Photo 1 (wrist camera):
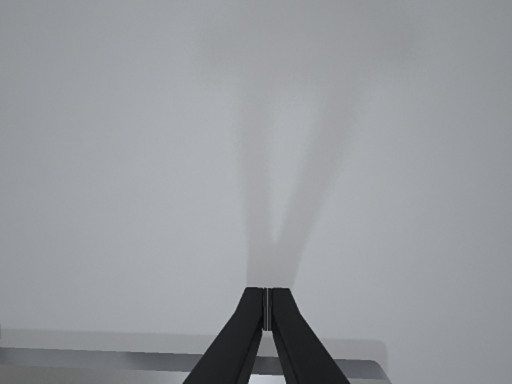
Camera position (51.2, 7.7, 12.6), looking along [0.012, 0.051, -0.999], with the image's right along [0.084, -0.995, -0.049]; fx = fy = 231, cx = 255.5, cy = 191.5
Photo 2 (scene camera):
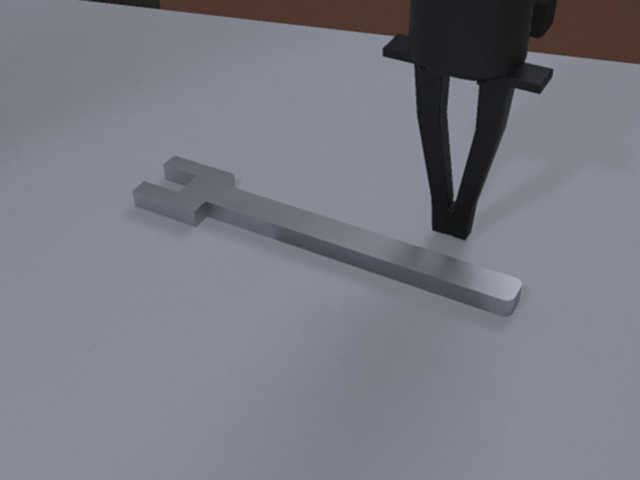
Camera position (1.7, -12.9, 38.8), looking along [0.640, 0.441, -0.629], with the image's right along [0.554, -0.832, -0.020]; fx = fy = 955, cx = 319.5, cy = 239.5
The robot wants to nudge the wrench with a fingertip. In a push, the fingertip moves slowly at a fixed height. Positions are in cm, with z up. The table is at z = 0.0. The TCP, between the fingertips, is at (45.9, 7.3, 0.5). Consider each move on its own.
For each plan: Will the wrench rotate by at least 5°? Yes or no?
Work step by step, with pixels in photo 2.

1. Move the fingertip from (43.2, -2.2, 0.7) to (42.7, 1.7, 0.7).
Center of mass: (304, 229)
Path: (575, 307) to (510, 289)
The line of the push goes through the center of mass.
That leaves almost no lever to turn it.
Answer: No

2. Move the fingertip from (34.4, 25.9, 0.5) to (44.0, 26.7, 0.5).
Center of mass: (304, 229)
Path: (113, 229) to (198, 155)
Looking along the push, its line passes 11.1 cm left of the center of mass.
Pushing on the left turns it clockwise.
Answer: Yes

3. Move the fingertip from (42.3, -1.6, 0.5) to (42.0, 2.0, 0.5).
Center of mass: (304, 229)
Path: (560, 314) to (500, 295)
The line of the push goes through the center of mass.
That leaves almost no lever to turn it.
Answer: No

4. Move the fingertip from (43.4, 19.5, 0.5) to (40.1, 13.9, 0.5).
Center of mass: (304, 229)
Path: (273, 190) to (316, 244)
Looking along the push, its line passes 0.1 cm left of the center of mass.
That leaves almost no lever to turn it.
Answer: No
